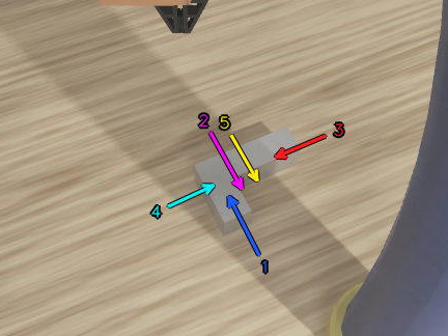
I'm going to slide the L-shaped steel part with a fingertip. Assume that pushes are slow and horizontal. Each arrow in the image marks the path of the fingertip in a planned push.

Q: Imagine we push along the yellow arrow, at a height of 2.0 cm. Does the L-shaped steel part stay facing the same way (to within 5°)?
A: No
